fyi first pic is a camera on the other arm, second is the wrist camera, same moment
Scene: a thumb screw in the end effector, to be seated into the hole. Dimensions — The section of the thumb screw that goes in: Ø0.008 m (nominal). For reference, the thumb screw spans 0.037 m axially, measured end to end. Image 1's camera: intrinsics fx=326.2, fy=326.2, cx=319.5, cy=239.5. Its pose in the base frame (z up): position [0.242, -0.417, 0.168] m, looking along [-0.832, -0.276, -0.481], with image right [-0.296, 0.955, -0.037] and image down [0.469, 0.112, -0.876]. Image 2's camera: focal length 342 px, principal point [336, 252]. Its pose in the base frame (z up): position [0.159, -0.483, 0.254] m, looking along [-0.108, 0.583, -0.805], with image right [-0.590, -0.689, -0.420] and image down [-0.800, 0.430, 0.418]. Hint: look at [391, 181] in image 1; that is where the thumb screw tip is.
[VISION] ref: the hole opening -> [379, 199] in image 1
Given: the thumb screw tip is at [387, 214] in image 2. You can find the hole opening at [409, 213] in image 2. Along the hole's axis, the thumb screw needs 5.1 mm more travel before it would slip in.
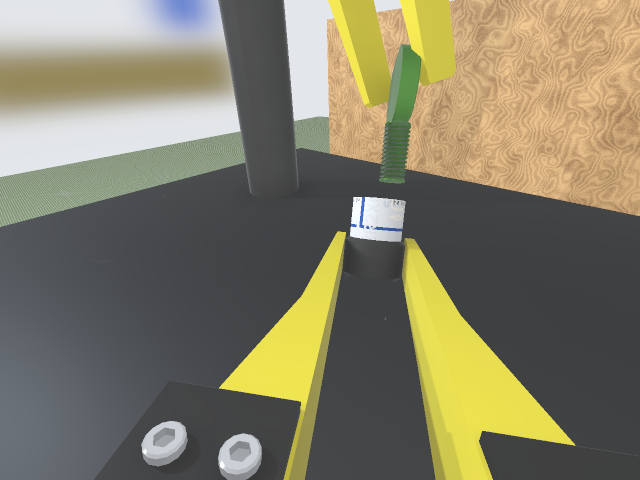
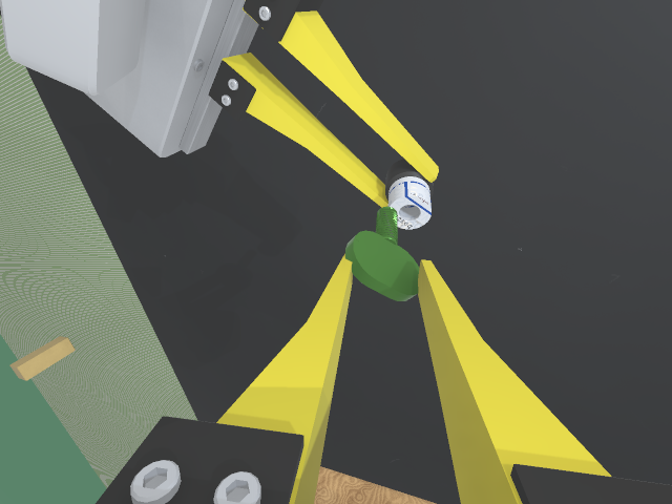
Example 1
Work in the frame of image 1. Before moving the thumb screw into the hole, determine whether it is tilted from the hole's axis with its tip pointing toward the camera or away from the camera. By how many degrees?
0.0°
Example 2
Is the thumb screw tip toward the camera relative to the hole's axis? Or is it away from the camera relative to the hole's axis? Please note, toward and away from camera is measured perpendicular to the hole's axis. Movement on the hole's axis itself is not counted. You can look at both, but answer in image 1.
Toward
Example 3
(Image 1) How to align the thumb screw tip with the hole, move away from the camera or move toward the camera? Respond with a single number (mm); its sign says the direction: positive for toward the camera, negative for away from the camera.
-9
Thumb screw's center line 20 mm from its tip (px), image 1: [399, 114]
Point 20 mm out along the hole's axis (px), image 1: [385, 138]
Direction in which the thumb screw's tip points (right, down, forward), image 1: [-0.09, 0.99, 0.09]
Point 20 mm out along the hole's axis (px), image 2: [410, 249]
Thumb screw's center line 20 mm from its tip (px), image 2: [385, 251]
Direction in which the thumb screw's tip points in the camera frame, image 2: [0.13, -0.72, 0.69]
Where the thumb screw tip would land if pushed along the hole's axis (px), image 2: [387, 205]
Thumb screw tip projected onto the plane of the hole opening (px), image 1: [389, 198]
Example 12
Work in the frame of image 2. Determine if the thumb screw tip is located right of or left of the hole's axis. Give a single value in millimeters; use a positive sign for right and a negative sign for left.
-9
